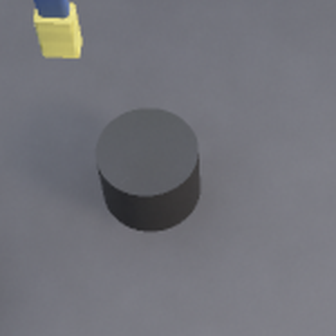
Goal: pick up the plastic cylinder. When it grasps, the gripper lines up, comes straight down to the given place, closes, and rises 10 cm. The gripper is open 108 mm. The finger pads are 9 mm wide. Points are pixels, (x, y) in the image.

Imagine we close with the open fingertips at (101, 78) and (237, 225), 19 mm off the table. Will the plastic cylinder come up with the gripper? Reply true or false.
true
